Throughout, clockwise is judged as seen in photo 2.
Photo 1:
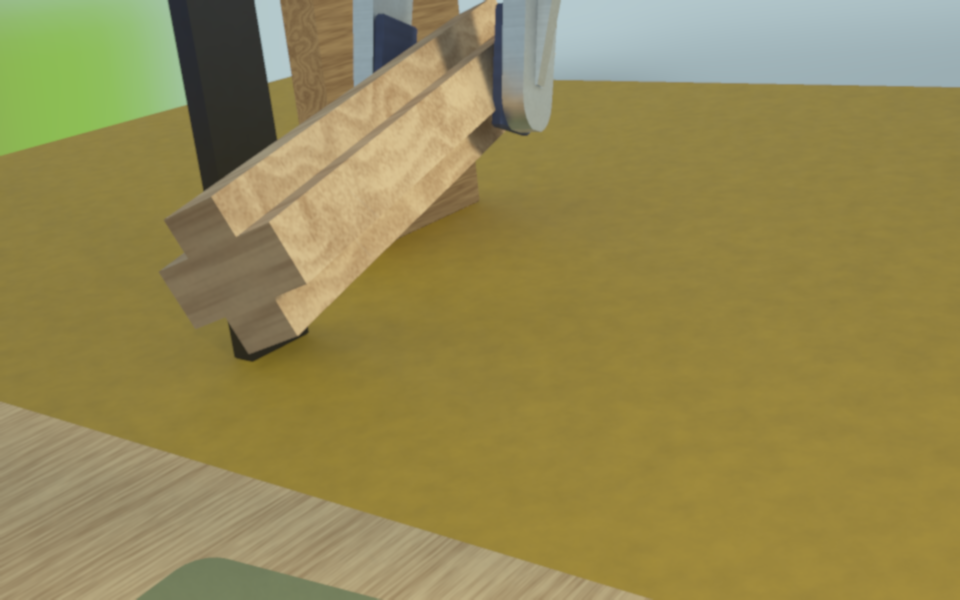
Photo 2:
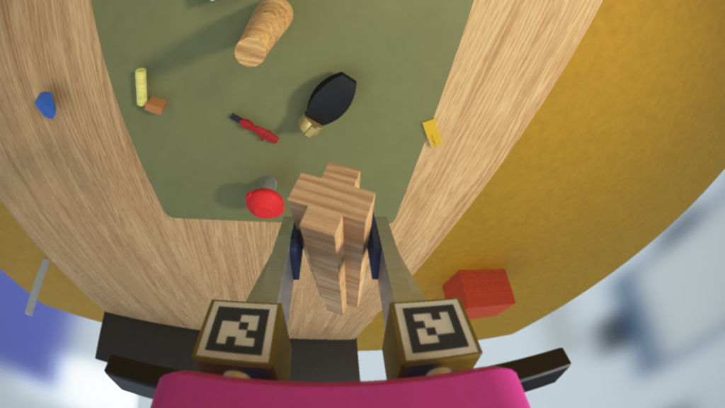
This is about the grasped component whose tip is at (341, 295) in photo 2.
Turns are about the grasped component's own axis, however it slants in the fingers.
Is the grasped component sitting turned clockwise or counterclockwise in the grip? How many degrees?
Clockwise, 19°
